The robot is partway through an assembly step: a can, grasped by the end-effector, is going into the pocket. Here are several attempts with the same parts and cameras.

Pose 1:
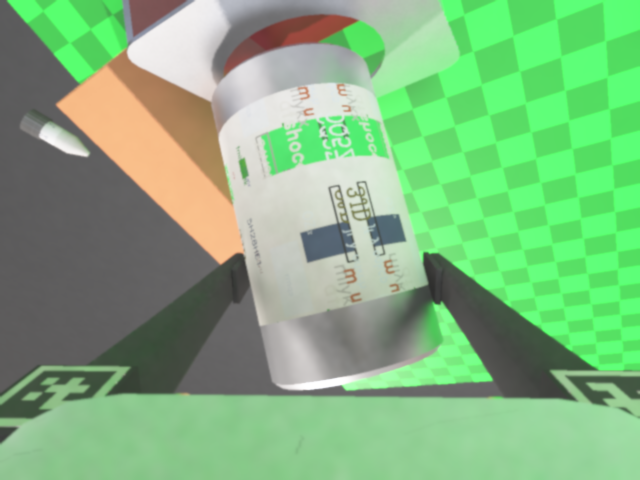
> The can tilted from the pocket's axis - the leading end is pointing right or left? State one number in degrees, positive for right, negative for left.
-3.2
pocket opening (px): [305, 71]
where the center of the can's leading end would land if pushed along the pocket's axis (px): [287, 74]
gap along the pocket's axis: 6 mm

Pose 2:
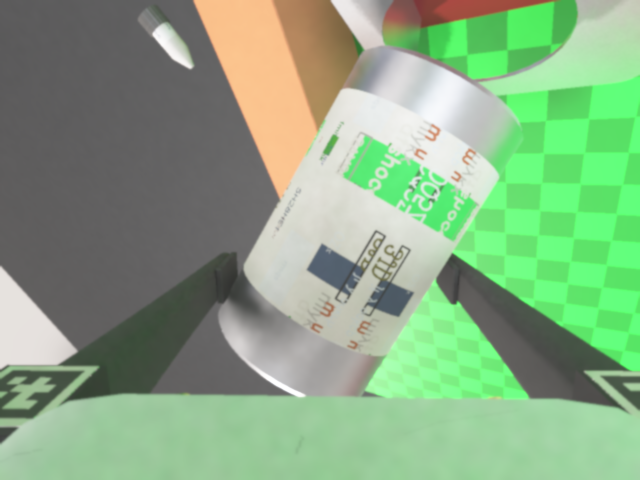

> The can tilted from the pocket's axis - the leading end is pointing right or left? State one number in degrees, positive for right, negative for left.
+24.7
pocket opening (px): [472, 34]
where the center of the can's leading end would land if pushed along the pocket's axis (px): [448, 32]
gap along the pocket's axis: 24 mm

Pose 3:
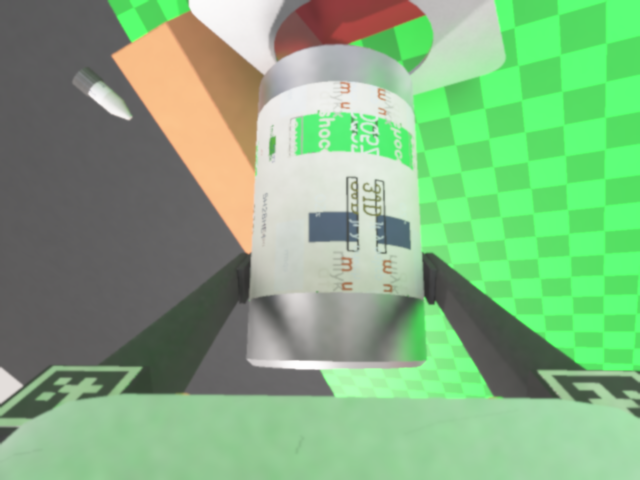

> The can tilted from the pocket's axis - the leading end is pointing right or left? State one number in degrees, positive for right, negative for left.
+1.2
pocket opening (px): [352, 51]
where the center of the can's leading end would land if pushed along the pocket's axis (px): [334, 59]
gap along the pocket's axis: 15 mm

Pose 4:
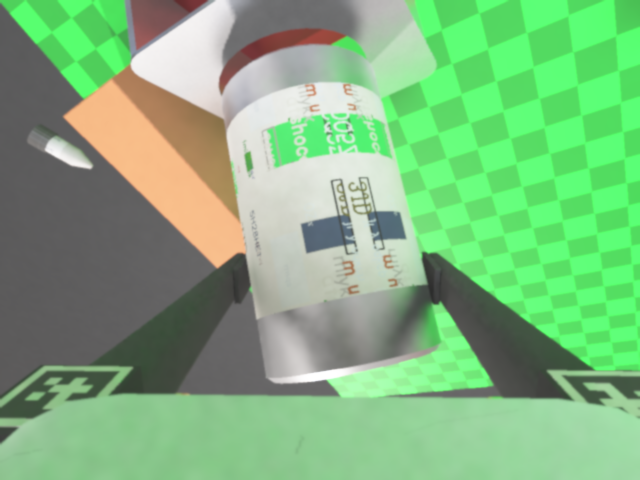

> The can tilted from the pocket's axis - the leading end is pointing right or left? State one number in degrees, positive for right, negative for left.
0.0
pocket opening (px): [294, 81]
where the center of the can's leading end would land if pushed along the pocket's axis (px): [293, 68]
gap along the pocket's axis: 11 mm

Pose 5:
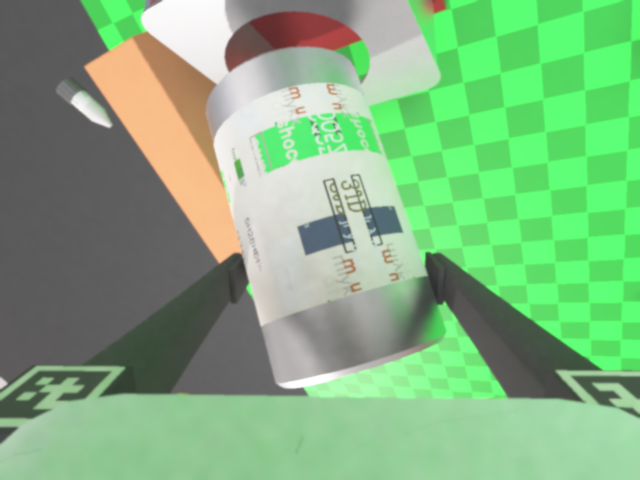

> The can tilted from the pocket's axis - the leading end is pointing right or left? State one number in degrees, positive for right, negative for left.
-16.7
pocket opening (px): [297, 66]
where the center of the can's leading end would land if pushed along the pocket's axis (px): [283, 48]
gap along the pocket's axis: 22 mm

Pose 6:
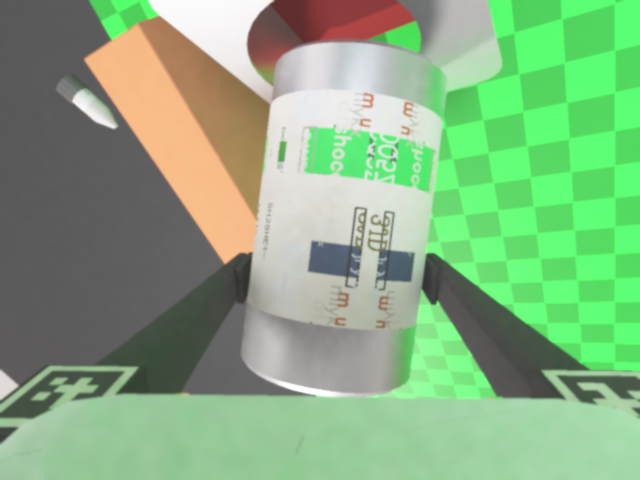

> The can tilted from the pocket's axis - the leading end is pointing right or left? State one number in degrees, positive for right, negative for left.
+7.7
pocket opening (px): [333, 54]
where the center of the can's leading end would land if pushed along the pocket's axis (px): [360, 53]
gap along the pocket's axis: 9 mm

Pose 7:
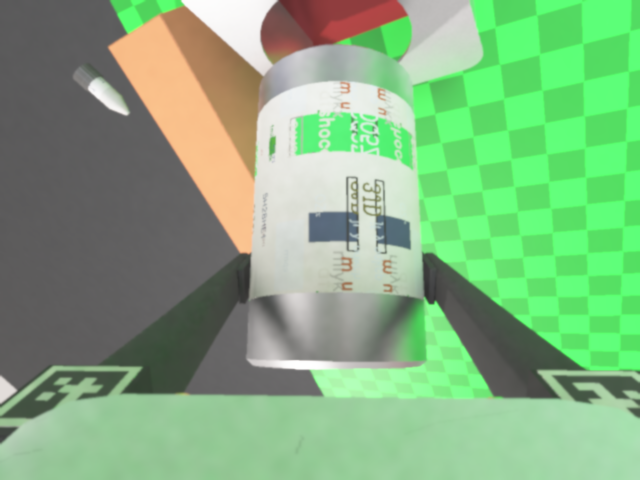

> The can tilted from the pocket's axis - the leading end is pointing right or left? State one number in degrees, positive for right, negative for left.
0.0
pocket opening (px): [335, 43]
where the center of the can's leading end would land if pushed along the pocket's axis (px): [335, 43]
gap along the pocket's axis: 23 mm

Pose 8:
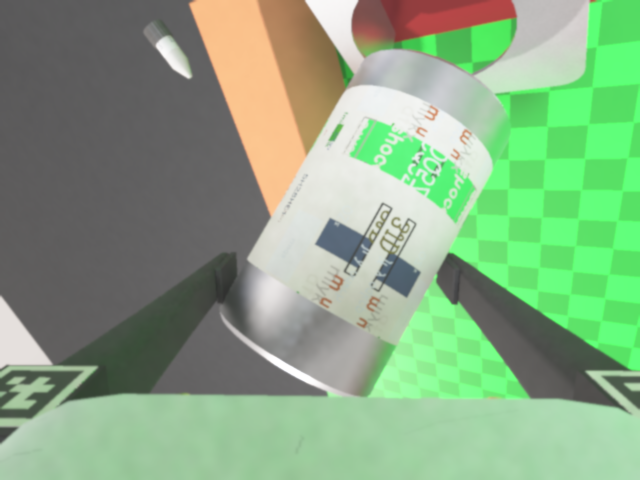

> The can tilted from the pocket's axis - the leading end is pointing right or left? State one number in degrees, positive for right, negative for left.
+19.8
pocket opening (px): [429, 34]
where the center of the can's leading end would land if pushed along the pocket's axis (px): [442, 35]
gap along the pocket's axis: 30 mm
